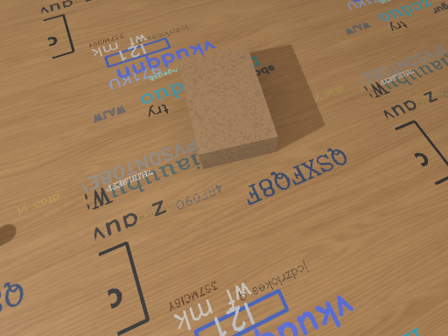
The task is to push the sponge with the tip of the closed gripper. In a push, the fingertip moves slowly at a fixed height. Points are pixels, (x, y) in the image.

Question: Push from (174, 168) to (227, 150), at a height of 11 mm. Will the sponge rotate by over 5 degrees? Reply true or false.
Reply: true

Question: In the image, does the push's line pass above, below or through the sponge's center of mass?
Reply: Below it

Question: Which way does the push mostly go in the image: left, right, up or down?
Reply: right
